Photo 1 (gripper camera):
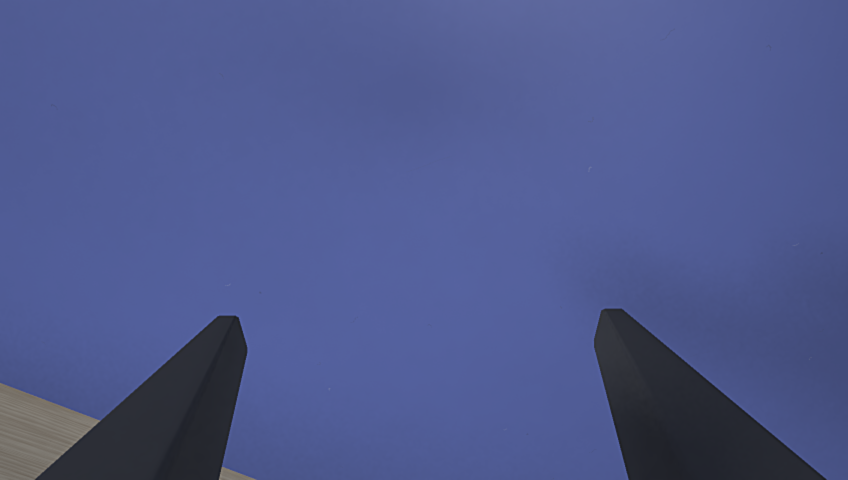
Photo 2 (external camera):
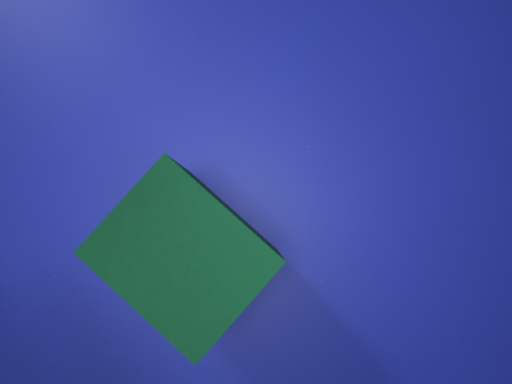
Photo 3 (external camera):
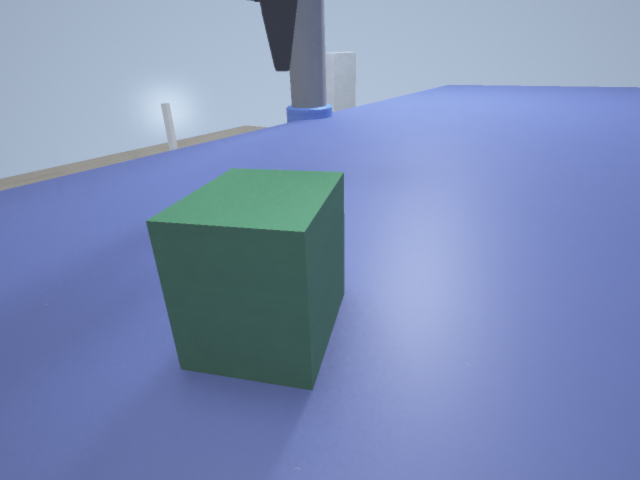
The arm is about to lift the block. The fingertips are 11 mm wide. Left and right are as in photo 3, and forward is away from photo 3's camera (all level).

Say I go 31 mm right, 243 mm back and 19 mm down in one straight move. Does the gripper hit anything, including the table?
No.
